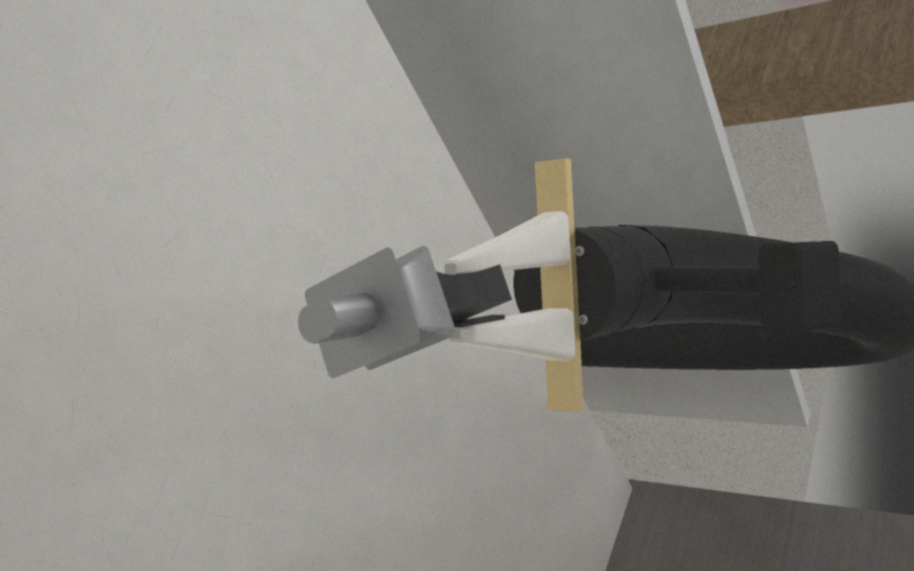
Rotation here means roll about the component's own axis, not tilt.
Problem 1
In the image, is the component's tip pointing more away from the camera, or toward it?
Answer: toward

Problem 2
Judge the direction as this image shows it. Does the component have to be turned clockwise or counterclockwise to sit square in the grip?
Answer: clockwise

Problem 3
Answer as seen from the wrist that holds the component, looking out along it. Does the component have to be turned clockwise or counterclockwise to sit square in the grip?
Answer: counterclockwise

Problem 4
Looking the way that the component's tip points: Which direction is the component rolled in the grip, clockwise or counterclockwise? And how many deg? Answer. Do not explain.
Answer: 18.6° clockwise
